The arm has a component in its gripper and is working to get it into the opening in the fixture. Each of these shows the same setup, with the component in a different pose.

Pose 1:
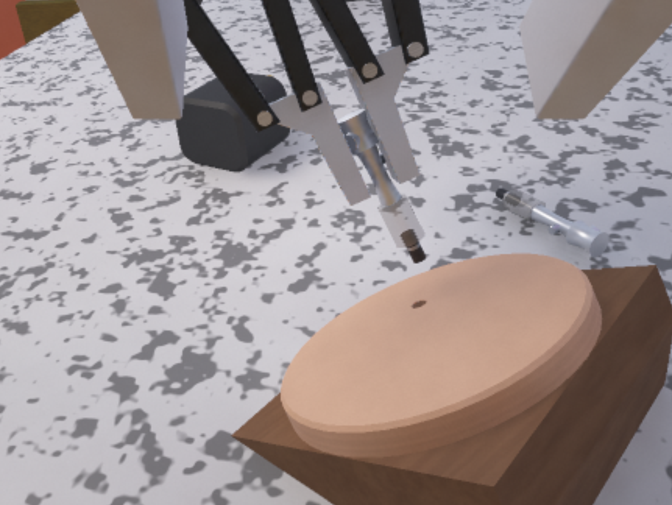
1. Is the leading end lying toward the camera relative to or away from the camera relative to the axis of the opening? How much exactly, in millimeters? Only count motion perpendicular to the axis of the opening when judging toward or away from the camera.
Away, 9.3 mm
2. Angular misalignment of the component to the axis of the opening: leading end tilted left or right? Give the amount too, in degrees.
Right, 2 deg
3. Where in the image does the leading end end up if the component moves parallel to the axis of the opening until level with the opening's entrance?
[432, 287]

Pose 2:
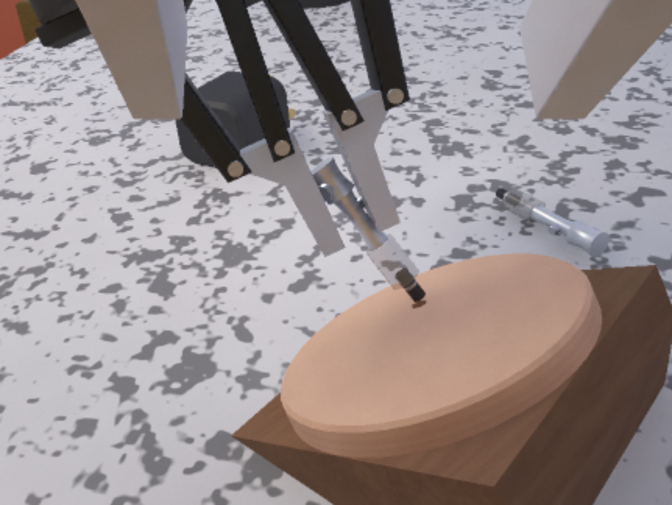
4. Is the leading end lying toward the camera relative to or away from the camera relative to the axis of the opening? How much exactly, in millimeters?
Away, 0.3 mm
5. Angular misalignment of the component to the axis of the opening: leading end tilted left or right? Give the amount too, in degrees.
Right, 13 deg
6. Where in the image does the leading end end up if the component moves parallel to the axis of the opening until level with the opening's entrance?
[422, 302]

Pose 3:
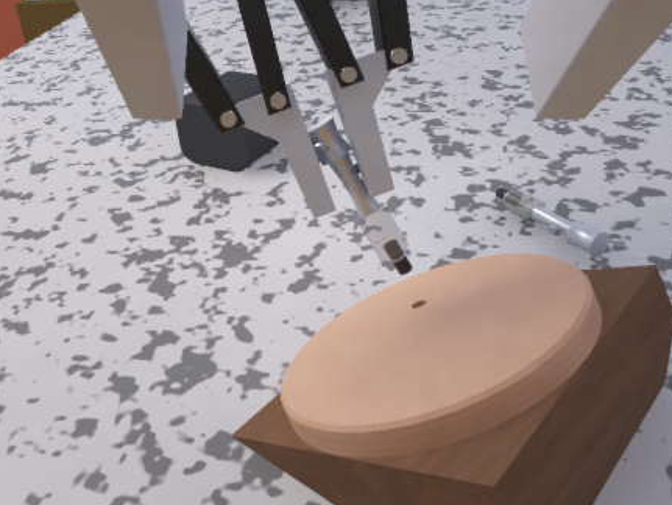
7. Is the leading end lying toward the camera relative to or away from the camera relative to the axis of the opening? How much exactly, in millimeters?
Toward, 5.7 mm
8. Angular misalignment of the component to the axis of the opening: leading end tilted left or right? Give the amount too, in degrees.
Right, 7 deg
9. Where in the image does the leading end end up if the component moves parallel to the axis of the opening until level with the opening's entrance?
[423, 309]

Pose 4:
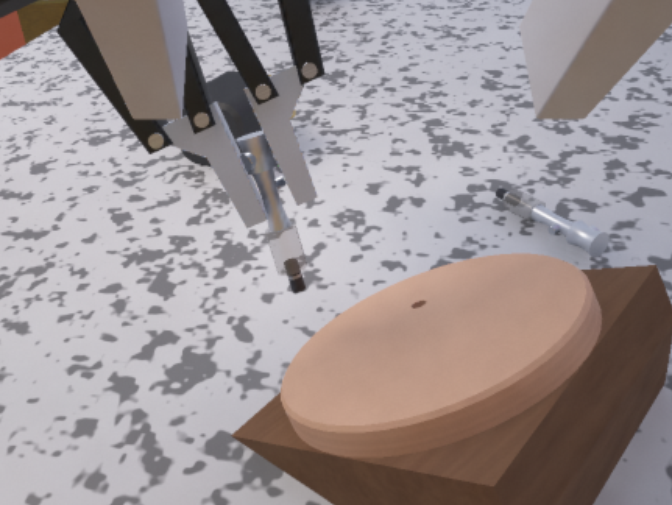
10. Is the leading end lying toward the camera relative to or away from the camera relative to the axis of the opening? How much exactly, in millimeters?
Away, 6.0 mm
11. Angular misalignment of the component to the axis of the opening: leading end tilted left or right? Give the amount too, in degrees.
Left, 8 deg
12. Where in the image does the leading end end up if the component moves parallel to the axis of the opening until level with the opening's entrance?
[322, 339]

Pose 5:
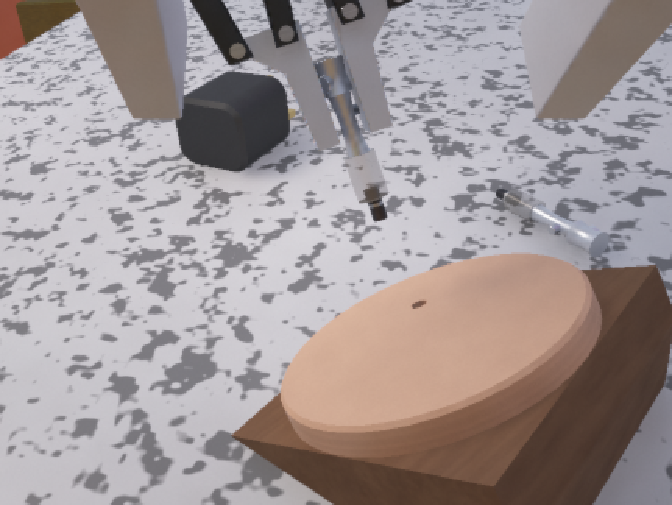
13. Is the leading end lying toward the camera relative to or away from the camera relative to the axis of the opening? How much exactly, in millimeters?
Away, 2.4 mm
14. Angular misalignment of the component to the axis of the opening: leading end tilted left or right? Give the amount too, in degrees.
Left, 5 deg
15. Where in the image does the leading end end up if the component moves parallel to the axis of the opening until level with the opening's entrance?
[417, 301]
